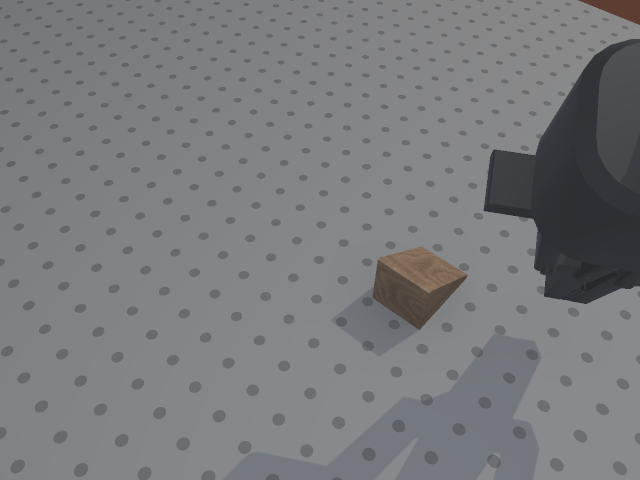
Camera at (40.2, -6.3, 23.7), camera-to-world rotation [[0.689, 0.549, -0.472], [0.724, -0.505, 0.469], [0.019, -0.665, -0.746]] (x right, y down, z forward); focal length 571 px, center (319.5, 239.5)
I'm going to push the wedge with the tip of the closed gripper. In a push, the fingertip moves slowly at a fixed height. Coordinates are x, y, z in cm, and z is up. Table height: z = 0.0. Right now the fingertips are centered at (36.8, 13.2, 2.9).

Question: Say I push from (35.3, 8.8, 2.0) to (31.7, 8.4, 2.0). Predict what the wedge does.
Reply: It slides, and turns clockwise by about 40° (seen from above).
